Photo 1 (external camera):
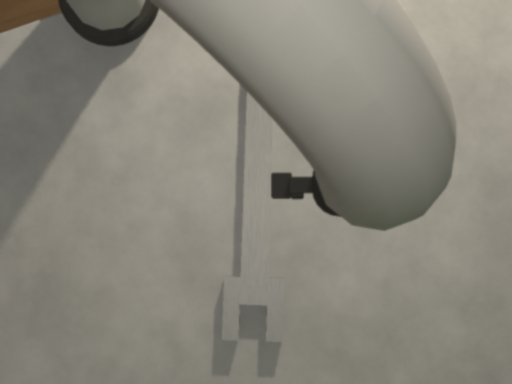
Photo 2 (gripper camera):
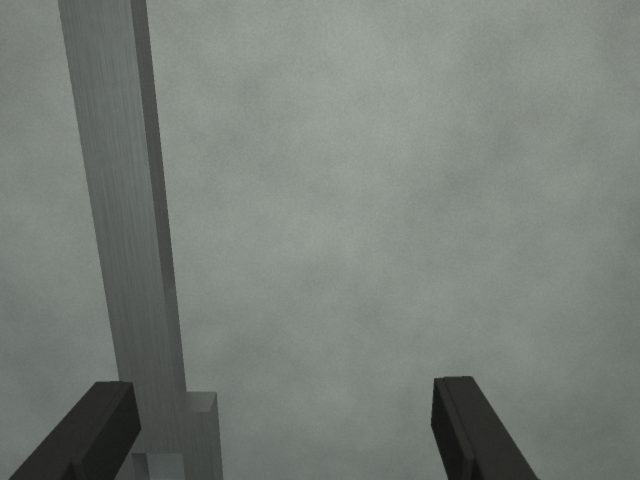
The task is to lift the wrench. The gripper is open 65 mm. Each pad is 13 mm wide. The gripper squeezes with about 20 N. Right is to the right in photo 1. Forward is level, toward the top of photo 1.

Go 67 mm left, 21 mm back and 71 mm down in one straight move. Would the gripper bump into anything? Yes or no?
No
